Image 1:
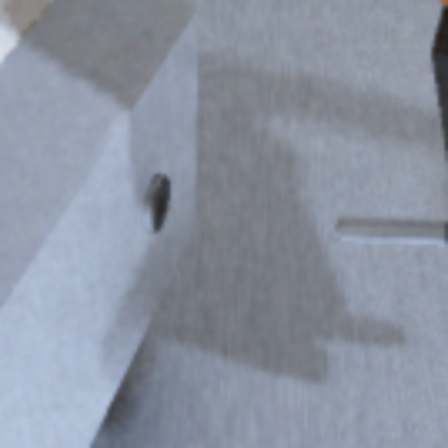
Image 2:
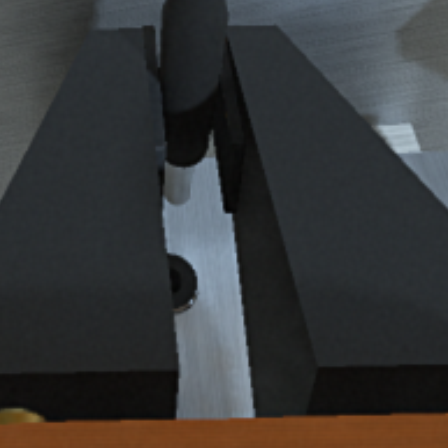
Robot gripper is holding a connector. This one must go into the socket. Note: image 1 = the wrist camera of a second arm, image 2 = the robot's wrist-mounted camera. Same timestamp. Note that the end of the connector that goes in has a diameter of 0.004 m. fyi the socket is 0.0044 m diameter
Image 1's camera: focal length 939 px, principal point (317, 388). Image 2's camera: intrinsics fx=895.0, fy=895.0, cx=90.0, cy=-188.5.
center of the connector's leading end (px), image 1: (338, 228)
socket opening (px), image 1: (161, 204)
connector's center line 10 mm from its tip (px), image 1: (400, 230)
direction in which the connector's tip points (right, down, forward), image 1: [-0.97, -0.07, 0.21]
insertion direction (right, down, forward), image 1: [-0.97, -0.22, 0.07]
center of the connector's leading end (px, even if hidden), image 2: (176, 193)
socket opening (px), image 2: (169, 280)
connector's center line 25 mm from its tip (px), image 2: (184, 117)
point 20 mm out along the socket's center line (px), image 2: (173, 212)
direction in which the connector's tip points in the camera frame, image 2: [0.03, 0.69, 0.72]
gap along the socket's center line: 29.5 mm
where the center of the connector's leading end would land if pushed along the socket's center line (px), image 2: (170, 298)
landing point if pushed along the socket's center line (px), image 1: (160, 189)
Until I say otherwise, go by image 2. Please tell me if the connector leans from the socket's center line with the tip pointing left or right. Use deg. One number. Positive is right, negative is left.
-0.9
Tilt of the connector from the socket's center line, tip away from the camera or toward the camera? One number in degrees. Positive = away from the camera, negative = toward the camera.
12.2
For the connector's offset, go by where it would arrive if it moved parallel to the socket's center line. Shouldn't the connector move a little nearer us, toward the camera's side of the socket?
No
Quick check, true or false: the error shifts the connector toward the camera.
True
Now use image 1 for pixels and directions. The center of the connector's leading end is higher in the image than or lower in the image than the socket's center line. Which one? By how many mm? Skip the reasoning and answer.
higher, 2.3 mm
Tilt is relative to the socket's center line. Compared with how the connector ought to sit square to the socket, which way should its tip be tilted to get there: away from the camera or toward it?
Toward it
